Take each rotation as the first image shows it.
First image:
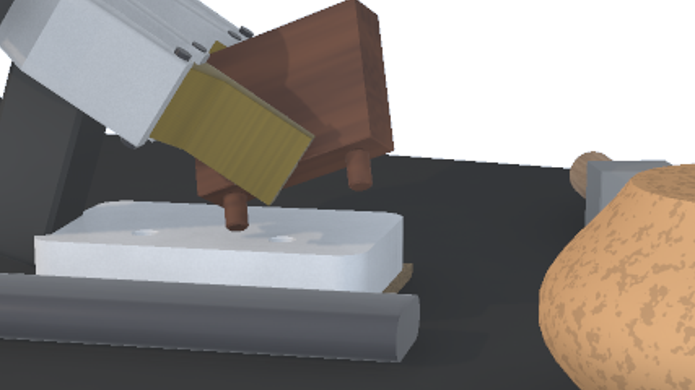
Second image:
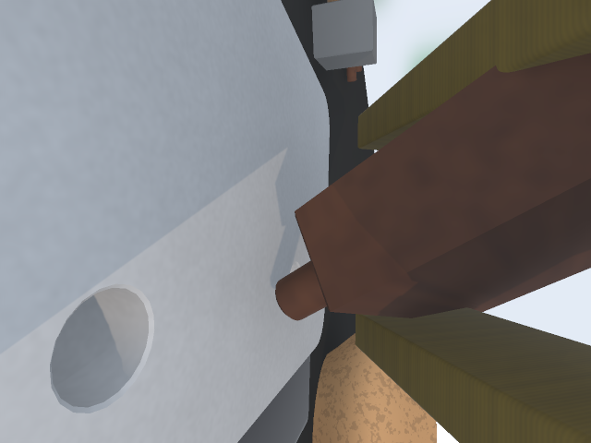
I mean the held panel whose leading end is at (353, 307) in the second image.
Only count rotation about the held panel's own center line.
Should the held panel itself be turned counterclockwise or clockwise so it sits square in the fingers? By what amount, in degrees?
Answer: 15° clockwise
